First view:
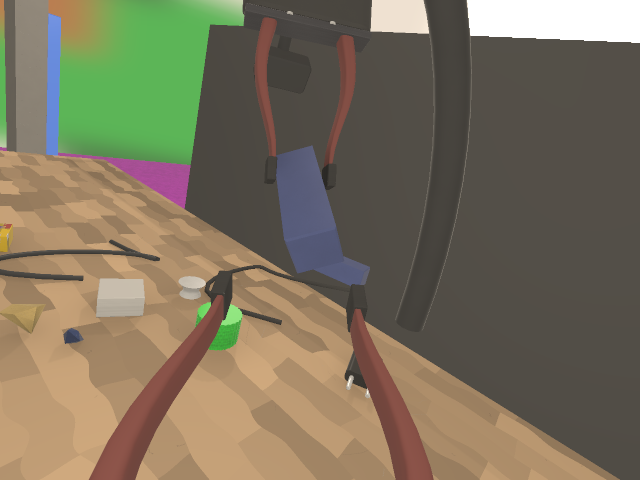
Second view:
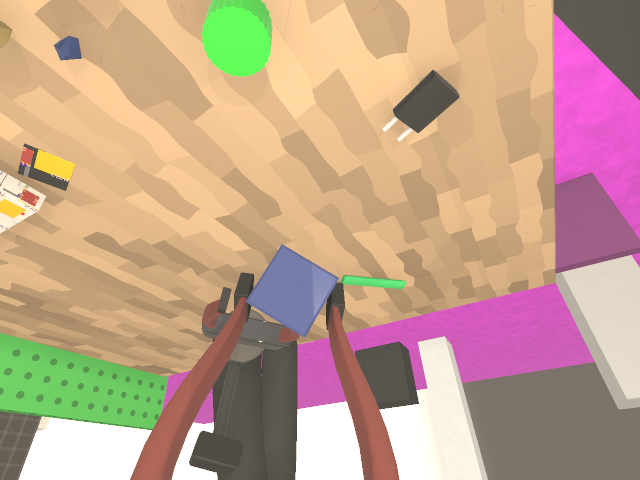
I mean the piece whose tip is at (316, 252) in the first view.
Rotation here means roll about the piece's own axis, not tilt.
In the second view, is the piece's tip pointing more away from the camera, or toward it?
away
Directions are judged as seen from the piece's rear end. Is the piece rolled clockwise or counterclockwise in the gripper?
clockwise
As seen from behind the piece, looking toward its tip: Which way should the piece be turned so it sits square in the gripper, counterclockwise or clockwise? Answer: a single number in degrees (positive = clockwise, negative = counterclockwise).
-25
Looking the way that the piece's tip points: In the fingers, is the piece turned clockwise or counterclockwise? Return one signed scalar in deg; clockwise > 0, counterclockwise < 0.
25
